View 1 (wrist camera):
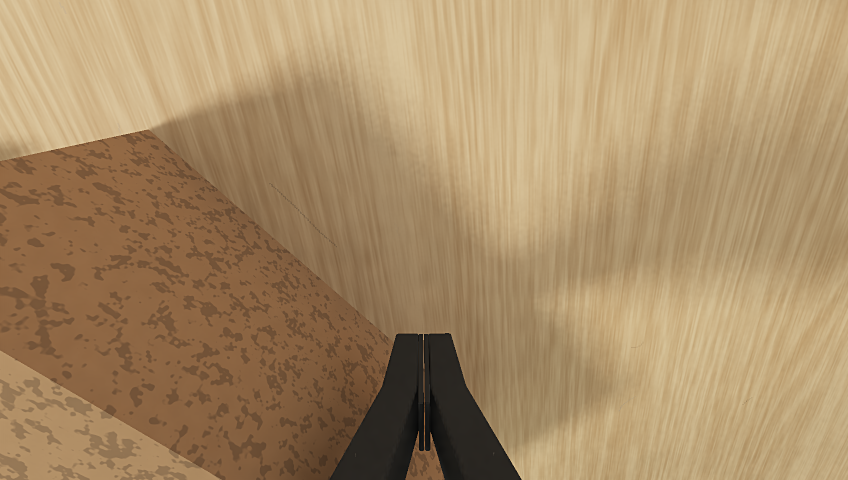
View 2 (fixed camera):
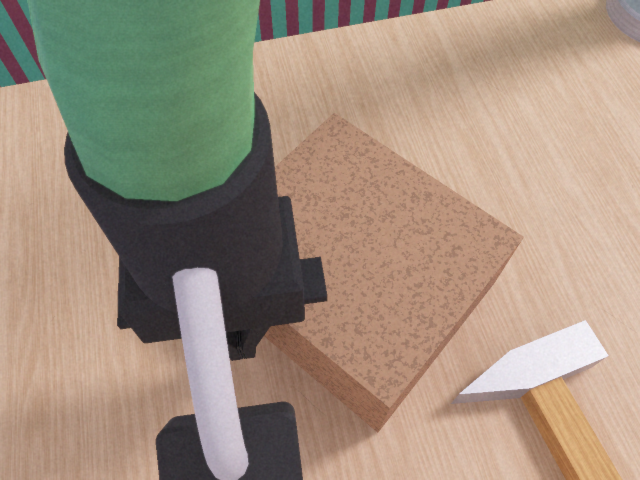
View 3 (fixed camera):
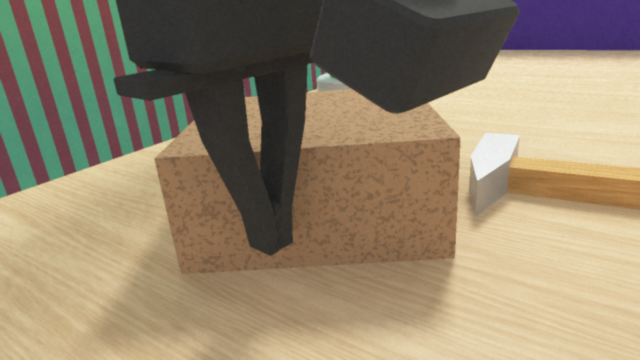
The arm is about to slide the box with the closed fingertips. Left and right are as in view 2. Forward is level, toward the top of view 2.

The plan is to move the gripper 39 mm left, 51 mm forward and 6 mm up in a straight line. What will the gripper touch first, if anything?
The box
